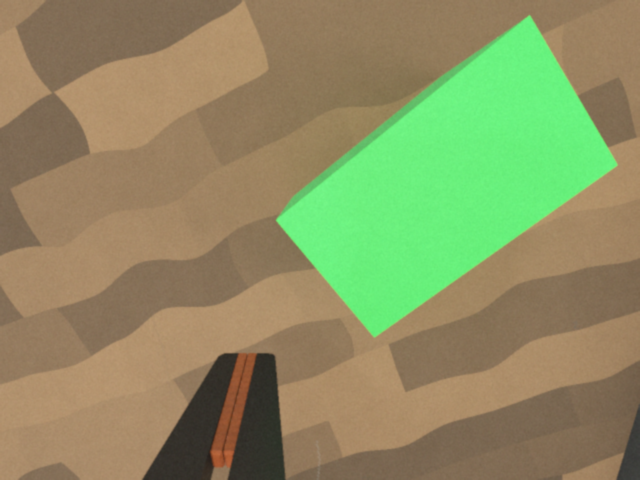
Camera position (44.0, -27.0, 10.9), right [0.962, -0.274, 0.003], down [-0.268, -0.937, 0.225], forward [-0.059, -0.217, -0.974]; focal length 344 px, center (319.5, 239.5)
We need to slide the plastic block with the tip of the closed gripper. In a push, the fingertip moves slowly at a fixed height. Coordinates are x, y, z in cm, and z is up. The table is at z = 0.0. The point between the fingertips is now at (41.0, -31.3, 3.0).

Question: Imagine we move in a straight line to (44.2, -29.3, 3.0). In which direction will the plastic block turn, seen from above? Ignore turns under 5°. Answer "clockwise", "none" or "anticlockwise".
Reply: none

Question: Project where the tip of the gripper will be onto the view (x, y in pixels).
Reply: (351, 254)
